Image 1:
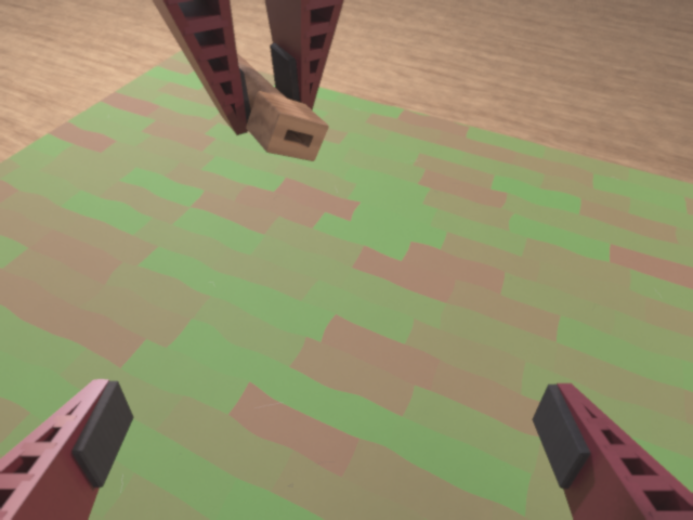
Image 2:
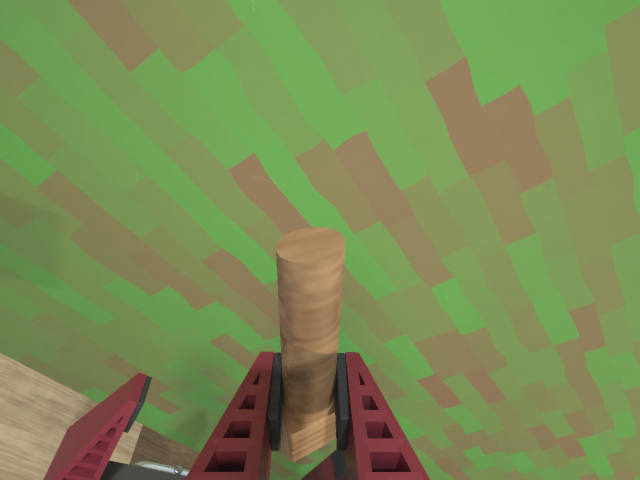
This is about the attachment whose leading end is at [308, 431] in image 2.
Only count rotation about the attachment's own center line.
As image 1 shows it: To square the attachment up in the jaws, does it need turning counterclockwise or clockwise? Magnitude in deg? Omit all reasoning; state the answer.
Counterclockwise, 29 deg
